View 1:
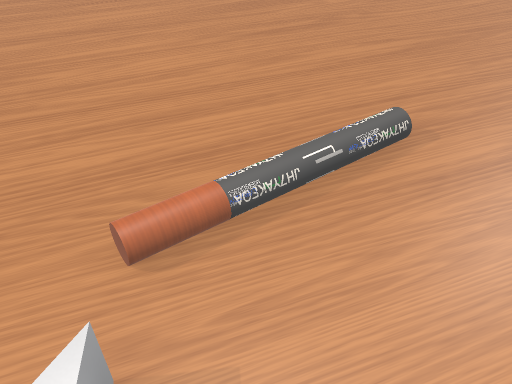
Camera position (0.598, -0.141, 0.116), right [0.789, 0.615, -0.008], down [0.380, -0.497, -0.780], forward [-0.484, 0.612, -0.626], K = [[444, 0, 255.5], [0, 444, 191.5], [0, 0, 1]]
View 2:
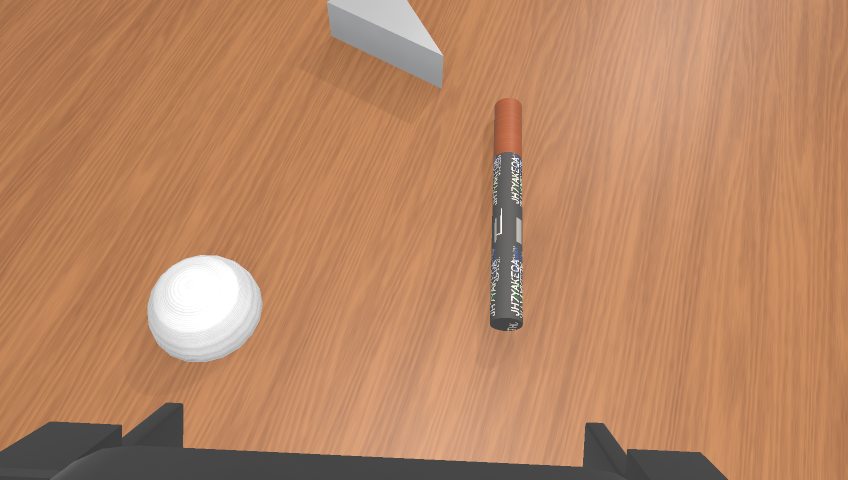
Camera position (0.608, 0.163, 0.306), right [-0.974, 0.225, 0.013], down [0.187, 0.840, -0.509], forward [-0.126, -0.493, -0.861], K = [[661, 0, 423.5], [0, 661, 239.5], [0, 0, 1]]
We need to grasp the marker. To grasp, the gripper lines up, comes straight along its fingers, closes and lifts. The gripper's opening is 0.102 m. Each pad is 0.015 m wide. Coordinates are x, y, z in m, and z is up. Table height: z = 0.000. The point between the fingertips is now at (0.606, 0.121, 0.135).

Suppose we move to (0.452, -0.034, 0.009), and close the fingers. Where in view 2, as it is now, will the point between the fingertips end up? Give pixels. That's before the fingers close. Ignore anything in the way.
(607, 163)

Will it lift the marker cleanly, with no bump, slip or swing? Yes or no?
No
